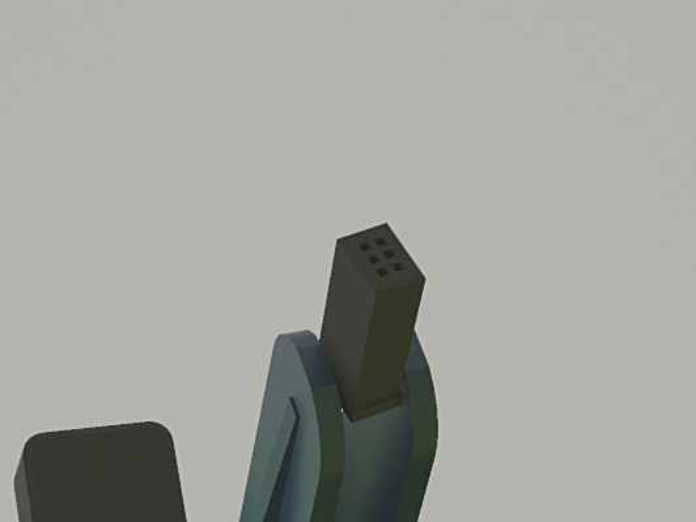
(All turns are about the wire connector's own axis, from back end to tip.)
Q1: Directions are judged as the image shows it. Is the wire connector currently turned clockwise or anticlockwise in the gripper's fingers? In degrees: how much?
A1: anticlockwise, 11°
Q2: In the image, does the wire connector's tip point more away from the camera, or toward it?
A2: toward
